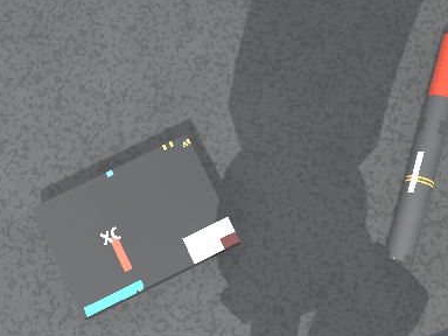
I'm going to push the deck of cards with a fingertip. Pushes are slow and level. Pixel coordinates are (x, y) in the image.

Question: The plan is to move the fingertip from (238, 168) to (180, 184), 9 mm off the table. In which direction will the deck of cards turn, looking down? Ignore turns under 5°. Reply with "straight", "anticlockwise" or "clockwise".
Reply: anticlockwise
